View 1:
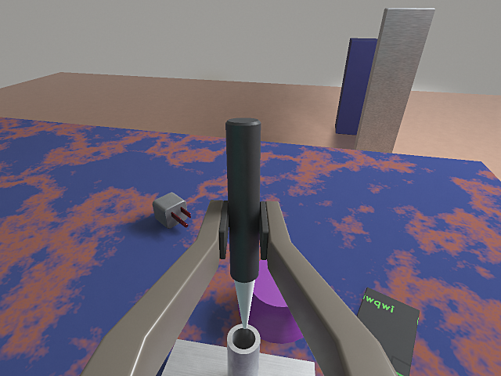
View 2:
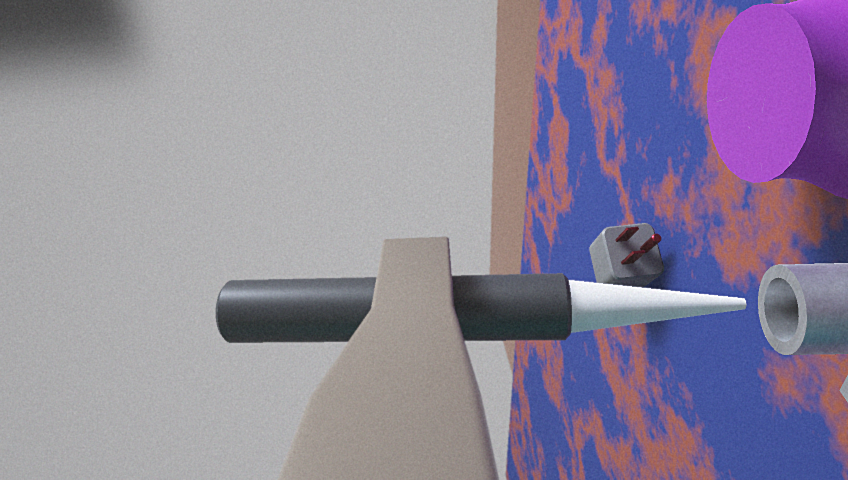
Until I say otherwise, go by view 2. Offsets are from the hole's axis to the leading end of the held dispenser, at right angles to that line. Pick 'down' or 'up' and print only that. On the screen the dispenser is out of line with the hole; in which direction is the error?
up
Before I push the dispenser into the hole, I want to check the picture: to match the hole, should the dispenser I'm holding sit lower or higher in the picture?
lower
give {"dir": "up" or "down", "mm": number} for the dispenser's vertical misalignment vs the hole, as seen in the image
{"dir": "up", "mm": 1.4}
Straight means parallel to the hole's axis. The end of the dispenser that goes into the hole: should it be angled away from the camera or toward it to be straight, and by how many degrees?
Away from the camera, 3°
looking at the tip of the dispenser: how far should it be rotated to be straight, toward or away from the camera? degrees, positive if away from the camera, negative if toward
+3°
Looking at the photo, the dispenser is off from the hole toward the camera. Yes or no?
No
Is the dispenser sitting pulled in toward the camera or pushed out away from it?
Pushed out away from the camera, 0.9 mm.
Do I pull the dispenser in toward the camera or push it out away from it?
Pull it in toward the camera, 0.9 mm.
